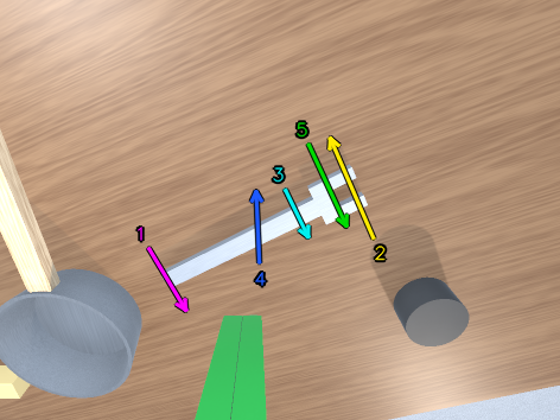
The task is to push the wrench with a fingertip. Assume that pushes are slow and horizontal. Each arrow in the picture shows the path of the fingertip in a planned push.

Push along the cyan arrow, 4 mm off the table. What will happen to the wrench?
It slides, and turns clockwise by about 20° (seen from above).

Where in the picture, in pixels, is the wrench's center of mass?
[263, 231]

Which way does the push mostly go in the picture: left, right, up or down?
down
